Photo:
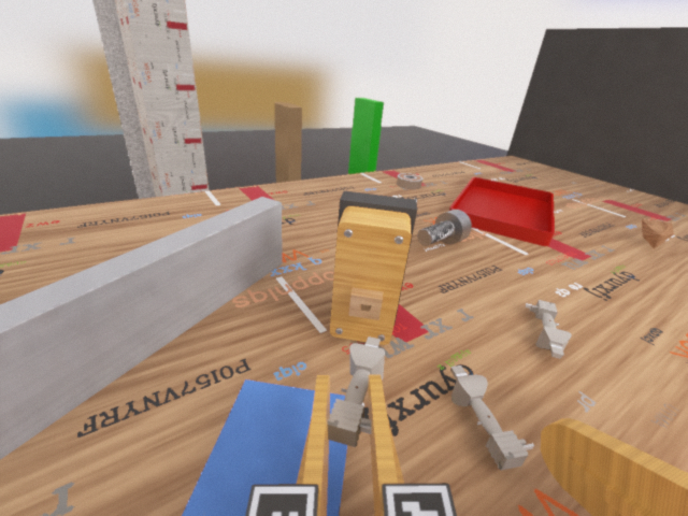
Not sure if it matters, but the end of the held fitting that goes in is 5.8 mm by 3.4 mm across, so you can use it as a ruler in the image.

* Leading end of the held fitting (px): [374, 340]
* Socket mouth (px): [365, 307]
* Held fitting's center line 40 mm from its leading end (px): [349, 412]
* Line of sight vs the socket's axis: 37.9°
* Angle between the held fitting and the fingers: 17.6°
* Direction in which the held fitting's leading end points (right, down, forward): [0.30, -0.44, 0.85]
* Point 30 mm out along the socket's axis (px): [359, 349]
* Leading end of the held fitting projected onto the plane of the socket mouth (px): [377, 309]
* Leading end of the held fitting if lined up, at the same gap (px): [360, 338]
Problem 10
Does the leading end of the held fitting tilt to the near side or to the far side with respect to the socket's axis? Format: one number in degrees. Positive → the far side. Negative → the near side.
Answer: 1.3
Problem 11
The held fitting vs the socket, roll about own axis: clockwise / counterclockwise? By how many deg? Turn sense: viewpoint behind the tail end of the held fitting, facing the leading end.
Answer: Unclear from this view: probably between 4.0° clockwise and 25.0° counterclockwise. I'd look again from closer, or from another side.
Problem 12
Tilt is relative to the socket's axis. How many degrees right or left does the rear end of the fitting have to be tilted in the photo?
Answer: 9.3° right.
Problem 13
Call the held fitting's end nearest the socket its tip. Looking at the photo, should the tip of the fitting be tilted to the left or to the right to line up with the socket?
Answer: To the left.
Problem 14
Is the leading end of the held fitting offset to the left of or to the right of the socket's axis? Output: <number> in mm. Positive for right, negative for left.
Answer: 6
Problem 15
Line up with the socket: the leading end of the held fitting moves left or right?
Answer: Left
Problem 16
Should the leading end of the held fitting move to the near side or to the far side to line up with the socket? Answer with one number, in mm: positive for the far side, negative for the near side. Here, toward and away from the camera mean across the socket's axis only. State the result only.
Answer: 0
